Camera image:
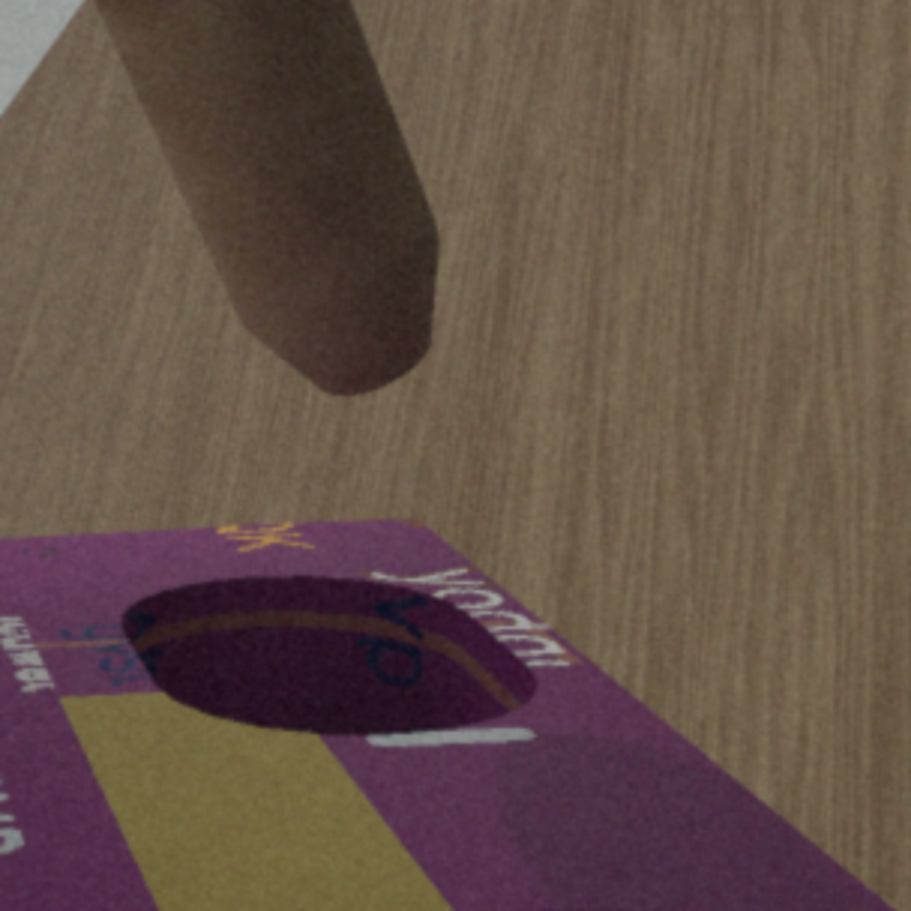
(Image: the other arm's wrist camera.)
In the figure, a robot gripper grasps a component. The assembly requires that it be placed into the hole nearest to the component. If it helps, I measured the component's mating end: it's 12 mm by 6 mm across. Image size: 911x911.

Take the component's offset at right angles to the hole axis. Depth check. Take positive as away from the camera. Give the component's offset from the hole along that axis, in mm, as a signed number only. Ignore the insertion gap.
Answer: -4.6

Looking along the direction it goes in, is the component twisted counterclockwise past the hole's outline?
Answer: No.

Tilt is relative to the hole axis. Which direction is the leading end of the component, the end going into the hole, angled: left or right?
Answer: right

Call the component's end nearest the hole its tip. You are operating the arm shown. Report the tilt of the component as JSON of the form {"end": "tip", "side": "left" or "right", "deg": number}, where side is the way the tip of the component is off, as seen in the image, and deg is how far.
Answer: {"end": "tip", "side": "right", "deg": 21}

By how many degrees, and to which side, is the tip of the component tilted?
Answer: 21° to the right

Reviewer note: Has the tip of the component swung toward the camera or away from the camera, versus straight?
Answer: The tip has swung 25° away from the camera.

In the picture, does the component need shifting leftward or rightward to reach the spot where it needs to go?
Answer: It needs shifting leftward.

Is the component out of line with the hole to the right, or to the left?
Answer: right

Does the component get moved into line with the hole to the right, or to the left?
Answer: left
